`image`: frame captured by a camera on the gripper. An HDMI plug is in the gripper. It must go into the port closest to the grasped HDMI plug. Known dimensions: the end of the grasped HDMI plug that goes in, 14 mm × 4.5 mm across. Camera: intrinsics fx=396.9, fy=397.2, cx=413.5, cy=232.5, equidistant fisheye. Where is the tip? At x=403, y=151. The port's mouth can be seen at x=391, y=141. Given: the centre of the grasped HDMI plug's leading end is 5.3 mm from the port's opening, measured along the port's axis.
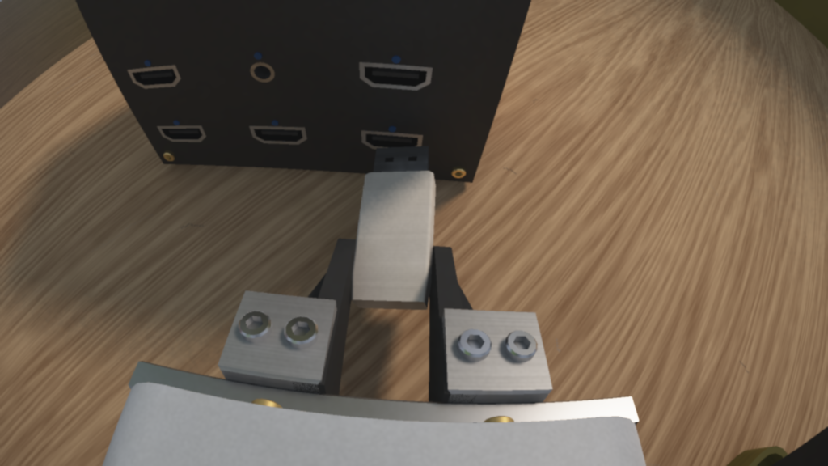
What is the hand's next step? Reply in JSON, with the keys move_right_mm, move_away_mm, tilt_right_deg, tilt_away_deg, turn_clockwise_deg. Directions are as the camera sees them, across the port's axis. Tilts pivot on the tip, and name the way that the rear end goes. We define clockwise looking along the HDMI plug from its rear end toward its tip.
{"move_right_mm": -3.5, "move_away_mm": 2.3, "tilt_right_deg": 1, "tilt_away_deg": -3, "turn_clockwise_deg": 12}

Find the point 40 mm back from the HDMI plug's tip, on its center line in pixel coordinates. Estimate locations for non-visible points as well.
x=390, y=295

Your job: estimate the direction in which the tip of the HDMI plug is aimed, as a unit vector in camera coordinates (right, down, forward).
[0.06, -0.90, 0.43]

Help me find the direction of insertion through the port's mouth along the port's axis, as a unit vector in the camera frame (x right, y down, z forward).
[0.05, -0.87, 0.48]

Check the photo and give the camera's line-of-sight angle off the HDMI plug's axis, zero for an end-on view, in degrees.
53 degrees

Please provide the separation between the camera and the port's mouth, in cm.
11.3 cm

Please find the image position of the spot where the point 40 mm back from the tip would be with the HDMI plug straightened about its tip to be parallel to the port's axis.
x=392, y=292

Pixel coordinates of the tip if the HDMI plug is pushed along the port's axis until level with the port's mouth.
x=404, y=137
